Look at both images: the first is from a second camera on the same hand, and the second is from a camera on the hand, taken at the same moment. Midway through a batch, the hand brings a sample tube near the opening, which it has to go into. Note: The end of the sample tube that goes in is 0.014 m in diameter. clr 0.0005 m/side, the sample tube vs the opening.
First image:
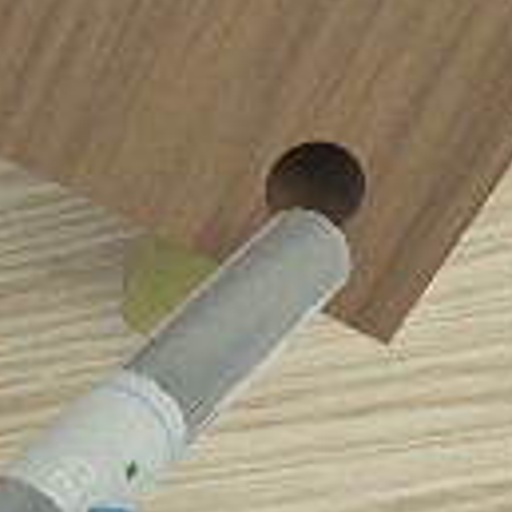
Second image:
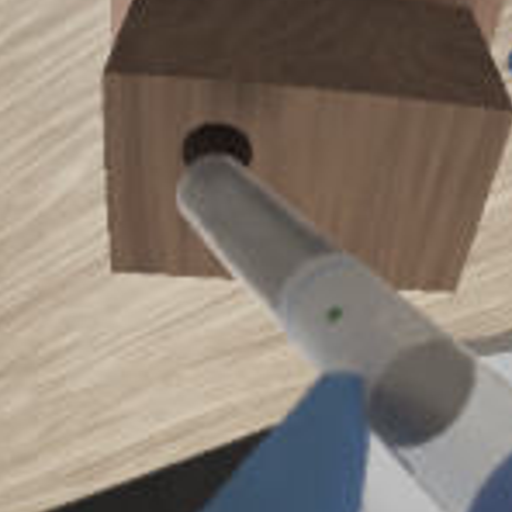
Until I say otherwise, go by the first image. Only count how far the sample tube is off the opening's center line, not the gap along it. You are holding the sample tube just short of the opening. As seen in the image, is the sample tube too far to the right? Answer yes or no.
No
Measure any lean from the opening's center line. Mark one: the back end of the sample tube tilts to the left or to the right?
left
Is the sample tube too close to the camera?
No.
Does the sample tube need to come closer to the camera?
Yes.
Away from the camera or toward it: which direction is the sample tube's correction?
Toward the camera.
